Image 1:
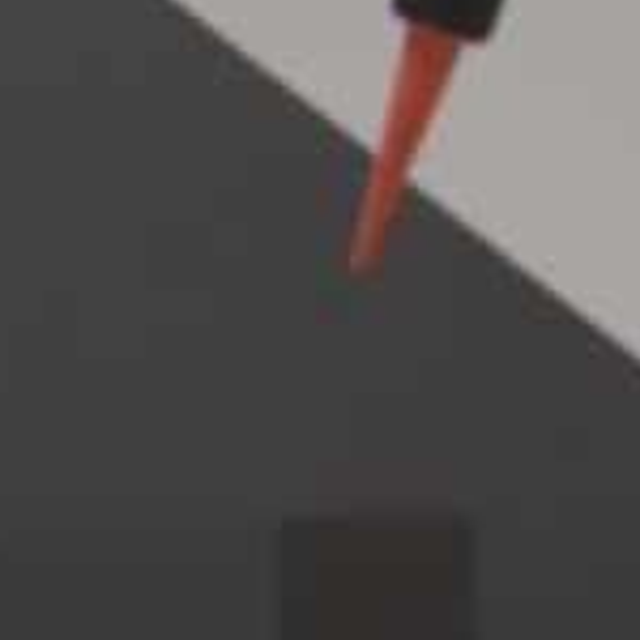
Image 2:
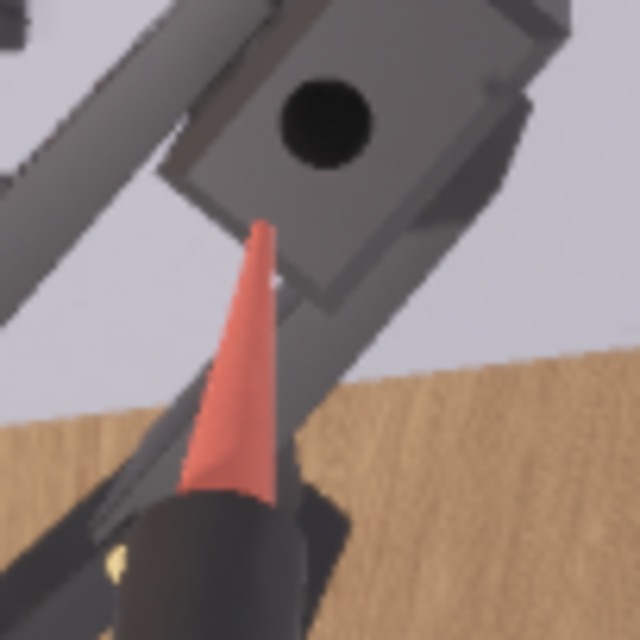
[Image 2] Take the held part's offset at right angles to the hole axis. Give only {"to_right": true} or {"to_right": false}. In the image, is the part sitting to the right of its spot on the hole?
{"to_right": false}

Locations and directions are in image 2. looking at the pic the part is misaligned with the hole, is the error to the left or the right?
to the left

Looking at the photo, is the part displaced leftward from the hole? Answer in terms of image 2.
Yes

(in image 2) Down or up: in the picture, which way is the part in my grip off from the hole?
down

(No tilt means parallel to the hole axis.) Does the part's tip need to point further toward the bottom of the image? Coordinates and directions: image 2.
Yes

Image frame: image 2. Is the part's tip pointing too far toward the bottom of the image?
No

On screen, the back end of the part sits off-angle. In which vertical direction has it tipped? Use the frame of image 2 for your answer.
Down
